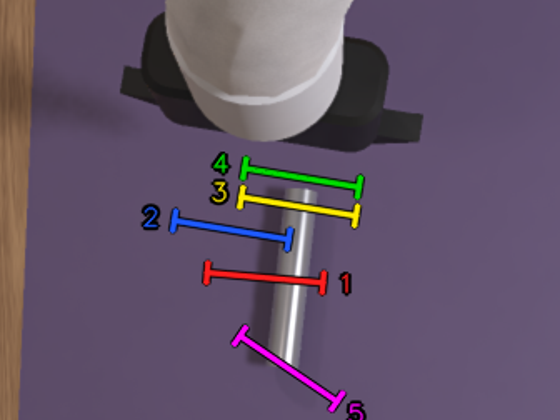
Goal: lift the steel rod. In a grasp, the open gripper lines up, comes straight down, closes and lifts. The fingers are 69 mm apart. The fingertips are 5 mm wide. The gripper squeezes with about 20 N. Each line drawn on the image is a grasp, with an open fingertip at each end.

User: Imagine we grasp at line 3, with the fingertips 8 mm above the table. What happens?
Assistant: It's held firmly, and lifts cleanly.
